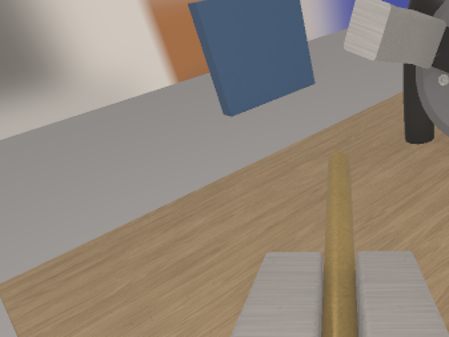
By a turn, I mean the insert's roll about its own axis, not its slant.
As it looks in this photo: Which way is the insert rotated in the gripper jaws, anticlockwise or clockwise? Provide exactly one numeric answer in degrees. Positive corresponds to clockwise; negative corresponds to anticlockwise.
-5
